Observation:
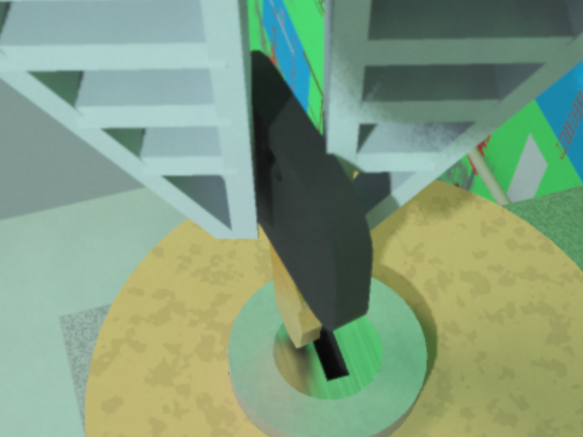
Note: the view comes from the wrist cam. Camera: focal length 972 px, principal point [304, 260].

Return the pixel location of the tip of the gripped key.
[301, 335]
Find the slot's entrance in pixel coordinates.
[327, 349]
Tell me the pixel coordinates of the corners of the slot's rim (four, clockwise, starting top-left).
[306, 325], [328, 319], [350, 375], [327, 381]
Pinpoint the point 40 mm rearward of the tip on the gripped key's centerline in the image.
[290, 162]
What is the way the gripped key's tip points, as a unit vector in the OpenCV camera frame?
[0.02, 0.47, 0.88]
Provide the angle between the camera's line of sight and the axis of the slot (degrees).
28°
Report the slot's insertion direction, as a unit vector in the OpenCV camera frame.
[-0.04, 0.55, 0.83]
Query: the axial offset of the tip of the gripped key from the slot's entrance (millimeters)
1.8 mm
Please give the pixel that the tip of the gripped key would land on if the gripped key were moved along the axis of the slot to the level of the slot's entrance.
[300, 342]
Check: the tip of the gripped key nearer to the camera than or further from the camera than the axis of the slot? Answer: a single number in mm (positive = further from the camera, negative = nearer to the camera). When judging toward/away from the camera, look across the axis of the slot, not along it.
+0.8
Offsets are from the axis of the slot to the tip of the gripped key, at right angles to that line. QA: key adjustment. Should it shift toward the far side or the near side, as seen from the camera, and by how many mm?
Near side, 0.8 mm
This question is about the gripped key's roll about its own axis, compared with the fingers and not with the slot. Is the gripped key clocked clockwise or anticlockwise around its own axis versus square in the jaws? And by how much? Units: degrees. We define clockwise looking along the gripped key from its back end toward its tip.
anticlockwise, 27°
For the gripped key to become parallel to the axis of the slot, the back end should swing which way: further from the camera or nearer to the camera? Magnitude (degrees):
further, 6°
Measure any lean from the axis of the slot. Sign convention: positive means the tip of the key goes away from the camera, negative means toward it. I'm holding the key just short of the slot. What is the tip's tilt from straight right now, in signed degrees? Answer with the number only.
6
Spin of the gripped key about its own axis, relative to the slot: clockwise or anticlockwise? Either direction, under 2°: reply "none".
anticlockwise
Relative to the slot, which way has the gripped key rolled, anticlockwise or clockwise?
anticlockwise
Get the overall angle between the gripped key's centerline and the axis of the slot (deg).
6°
